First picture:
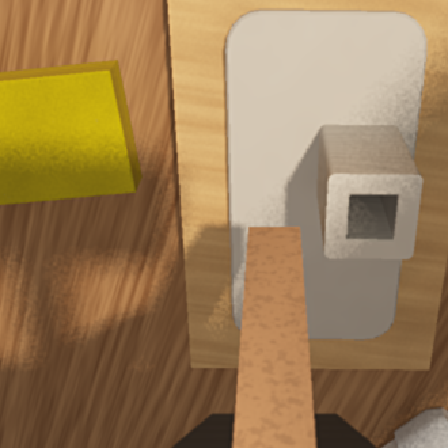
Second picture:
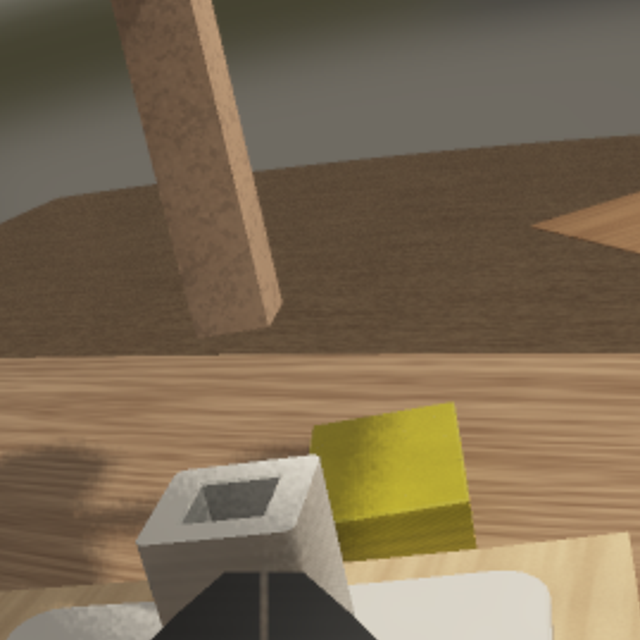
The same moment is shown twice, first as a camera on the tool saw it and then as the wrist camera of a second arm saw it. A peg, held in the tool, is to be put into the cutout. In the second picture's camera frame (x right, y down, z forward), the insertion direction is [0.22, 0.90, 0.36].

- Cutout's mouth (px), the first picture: [372, 218]
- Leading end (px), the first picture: [274, 249]
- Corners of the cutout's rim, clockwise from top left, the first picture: [349, 195], [398, 195], [393, 240], [346, 239]
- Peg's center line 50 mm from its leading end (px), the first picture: [274, 373]
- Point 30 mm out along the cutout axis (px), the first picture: [387, 272]
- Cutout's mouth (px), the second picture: [230, 498]
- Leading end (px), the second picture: [240, 320]
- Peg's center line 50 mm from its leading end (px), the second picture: [168, 25]
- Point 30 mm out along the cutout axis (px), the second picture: [181, 313]
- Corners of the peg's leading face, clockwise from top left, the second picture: [214, 314], [282, 302], [268, 327], [196, 338]
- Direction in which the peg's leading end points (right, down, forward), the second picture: [0.22, 0.90, 0.36]
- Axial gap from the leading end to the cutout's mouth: 19.6 mm
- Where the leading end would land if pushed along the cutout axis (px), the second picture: [266, 426]
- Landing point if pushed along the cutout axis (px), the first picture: [274, 216]

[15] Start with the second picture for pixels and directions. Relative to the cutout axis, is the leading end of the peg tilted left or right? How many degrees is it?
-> 0°

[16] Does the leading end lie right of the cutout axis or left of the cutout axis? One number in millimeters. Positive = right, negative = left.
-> +8.5

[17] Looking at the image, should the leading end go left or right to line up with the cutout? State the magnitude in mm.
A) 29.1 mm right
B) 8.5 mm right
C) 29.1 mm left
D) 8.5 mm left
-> D

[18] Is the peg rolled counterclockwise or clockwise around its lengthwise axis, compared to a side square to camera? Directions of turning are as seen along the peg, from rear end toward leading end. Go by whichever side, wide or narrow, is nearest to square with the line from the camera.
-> Clockwise

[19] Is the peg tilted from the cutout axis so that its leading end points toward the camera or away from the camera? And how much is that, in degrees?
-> 0°

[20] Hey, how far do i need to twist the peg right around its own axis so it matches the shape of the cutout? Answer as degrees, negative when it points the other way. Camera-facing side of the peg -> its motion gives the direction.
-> -1

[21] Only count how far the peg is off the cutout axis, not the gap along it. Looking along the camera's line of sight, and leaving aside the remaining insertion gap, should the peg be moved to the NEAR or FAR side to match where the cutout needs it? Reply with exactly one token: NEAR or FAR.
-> NEAR

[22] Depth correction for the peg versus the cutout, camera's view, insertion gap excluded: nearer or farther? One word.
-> nearer
